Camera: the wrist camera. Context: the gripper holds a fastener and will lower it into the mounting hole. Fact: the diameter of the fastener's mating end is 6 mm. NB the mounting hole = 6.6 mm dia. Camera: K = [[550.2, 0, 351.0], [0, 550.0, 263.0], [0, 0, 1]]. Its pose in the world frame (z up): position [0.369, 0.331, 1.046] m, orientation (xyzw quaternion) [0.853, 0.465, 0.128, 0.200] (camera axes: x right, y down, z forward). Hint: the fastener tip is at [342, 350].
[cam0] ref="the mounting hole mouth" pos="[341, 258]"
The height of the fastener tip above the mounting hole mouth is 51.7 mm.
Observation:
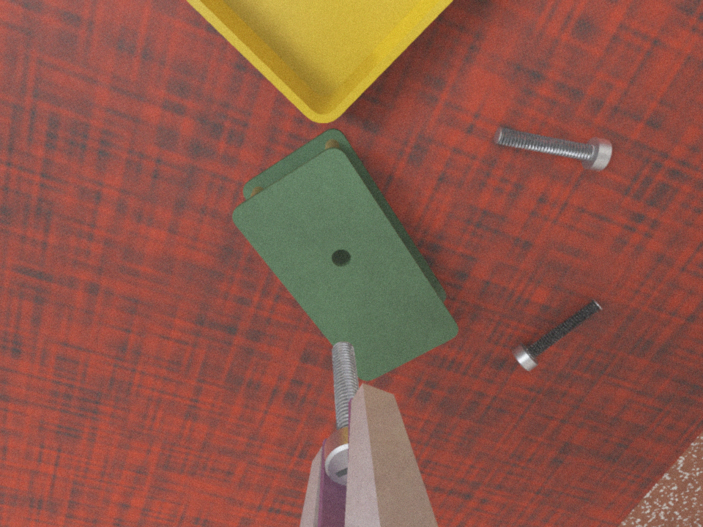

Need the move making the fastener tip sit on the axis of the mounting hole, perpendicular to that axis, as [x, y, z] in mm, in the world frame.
[-0.5, 0.7, 0.0]
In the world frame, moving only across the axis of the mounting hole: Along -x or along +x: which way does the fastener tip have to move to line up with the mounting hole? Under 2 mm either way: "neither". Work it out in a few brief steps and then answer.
Move right ≈ 0.4 mm, along [0.52, 0.86, 0.00]
Move to the far side ≈ -0.8 mm, along [0.86, -0.52, 0.00]
x: 0.4 × 0.52 + -0.8 × 0.86 = -0.5 mm
Answer: neither
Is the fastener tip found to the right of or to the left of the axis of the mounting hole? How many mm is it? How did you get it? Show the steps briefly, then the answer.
Tip at [342, 350], mounting hole at [341, 258]
Gap along the axis ≈ 51.7 mm
Pushed straight in, it lands at [340, 260]
Its miss has a component of 1.1 px left
Scale that way ≈ 2.9 px/mm
Offset = 1.1 / 2.9 = 0.4 mm
Answer: left, 0.4 mm
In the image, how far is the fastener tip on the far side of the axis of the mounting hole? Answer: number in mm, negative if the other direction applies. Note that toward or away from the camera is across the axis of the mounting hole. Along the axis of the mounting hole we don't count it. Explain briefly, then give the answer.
Tip at [342, 350], mounting hole at [341, 258]
Gap along the axis ≈ 51.7 mm
Pushed straight in, it lands at [340, 260]
Its miss has a component of 2.0 px to the far side
Scale that way ≈ 2.59 px/mm
Offset = 2.0 / 2.59 = 0.8 mm
Answer: 0.8
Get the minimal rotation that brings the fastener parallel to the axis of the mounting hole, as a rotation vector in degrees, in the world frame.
[3, 1, 0]
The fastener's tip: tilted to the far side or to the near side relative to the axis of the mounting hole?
far side
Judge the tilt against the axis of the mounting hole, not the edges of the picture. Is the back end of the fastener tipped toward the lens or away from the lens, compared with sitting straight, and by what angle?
Toward the lens, 2°
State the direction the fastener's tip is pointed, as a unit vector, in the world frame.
[0.01, -0.05, -1.00]
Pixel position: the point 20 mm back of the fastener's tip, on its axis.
[347, 400]
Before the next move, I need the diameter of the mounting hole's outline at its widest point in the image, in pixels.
19 px
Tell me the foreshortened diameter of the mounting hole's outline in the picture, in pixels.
17 px
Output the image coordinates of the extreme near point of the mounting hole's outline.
[340, 249]
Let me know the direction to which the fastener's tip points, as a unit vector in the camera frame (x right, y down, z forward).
[-0.07, -0.43, 0.90]
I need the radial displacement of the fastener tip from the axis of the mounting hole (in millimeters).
0.9 mm
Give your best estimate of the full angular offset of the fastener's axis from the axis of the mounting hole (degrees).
3 degrees
